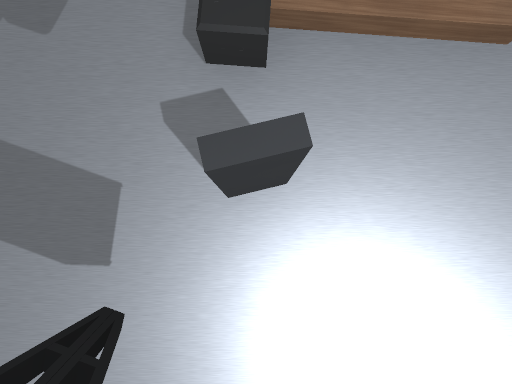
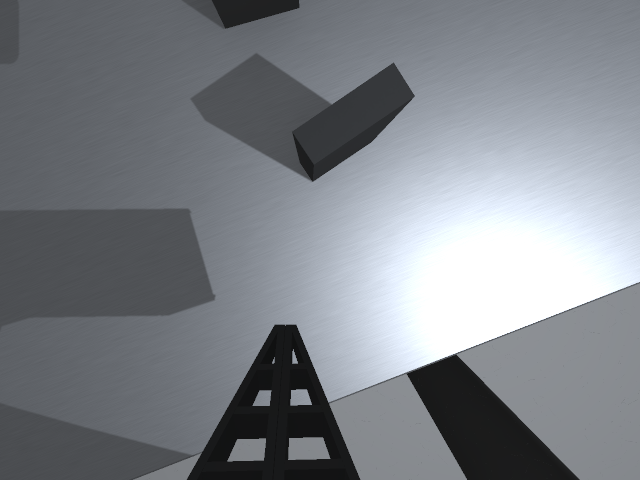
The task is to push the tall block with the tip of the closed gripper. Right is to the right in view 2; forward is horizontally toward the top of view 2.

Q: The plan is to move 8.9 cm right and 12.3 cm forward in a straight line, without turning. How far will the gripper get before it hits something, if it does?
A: All the way
